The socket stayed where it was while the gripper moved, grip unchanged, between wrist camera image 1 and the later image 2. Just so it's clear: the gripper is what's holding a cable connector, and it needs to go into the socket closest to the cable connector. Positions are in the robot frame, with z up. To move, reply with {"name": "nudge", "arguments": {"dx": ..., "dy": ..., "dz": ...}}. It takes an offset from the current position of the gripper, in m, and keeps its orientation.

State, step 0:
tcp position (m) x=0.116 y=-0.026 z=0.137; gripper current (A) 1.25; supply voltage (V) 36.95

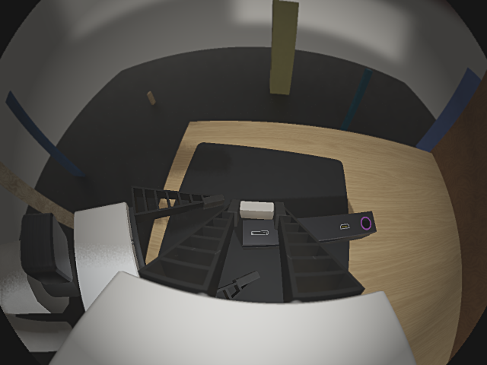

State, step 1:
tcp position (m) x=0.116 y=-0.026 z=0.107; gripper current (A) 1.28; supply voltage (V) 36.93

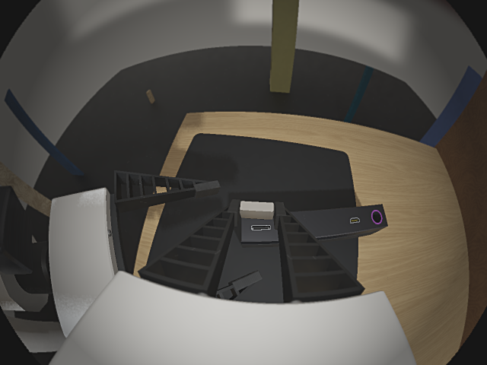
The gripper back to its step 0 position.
{"name": "nudge", "arguments": {"dx": 0.000, "dy": 0.000, "dz": 0.030}}
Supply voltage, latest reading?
36.93 V
